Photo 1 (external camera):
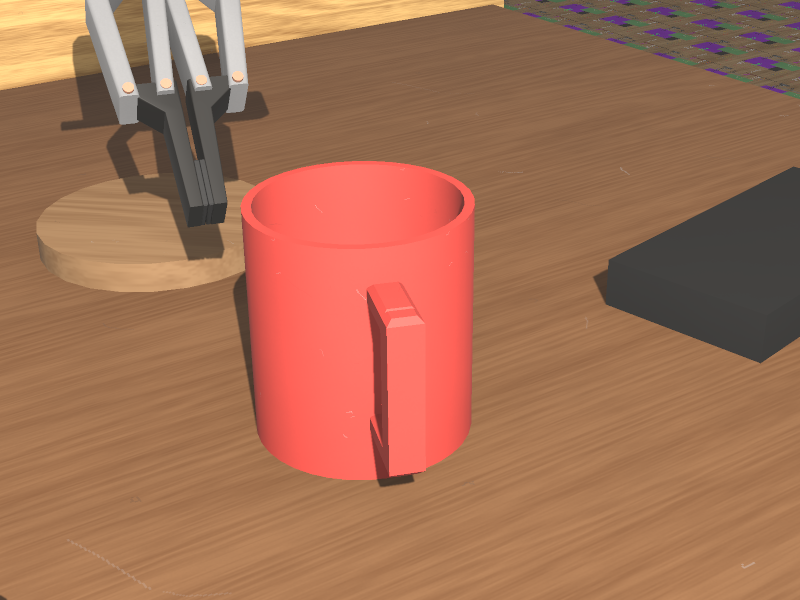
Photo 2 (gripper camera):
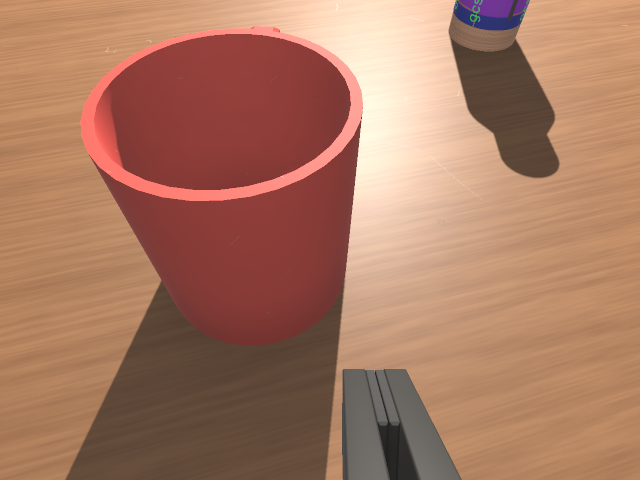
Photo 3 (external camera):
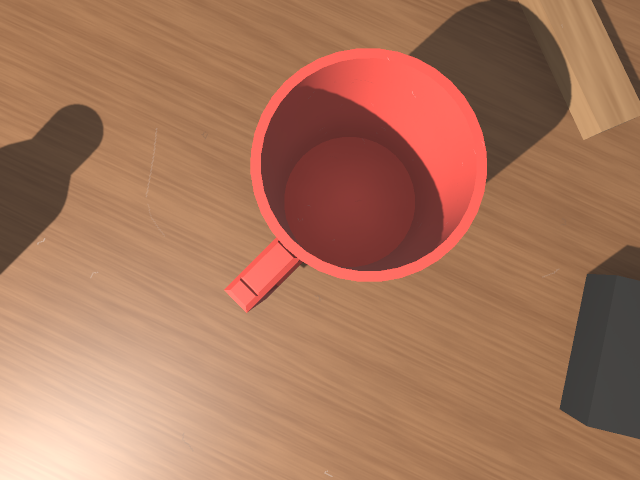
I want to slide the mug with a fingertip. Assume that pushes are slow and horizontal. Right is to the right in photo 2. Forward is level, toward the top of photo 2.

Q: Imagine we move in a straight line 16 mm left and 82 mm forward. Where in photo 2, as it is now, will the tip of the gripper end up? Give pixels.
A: (312, 164)

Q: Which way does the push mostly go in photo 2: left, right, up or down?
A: up

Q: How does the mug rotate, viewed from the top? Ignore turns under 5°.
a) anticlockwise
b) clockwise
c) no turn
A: a

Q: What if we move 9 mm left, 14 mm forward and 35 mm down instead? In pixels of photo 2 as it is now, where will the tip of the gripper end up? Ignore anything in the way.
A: (330, 389)

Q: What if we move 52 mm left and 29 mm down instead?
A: (185, 431)

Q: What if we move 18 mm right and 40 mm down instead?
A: (416, 439)

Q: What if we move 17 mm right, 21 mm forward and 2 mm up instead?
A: (432, 321)

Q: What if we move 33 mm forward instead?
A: (364, 283)

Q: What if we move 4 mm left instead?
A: (355, 403)

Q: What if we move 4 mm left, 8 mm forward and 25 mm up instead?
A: (366, 329)
